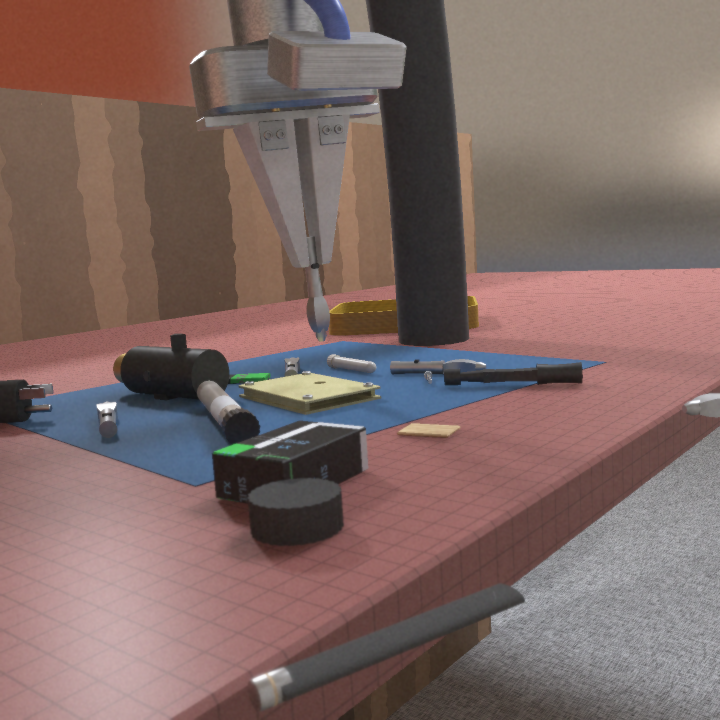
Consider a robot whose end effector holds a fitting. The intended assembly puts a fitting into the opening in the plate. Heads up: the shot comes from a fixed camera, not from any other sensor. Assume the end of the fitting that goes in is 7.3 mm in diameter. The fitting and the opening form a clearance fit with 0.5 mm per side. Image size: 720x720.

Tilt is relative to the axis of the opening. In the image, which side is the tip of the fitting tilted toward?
Right
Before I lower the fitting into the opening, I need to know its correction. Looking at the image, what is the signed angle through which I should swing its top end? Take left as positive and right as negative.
-4°
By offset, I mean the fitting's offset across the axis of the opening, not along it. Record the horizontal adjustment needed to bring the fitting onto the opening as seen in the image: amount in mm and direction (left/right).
3.4 mm left
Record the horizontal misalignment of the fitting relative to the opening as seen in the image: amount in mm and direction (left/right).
3.4 mm right
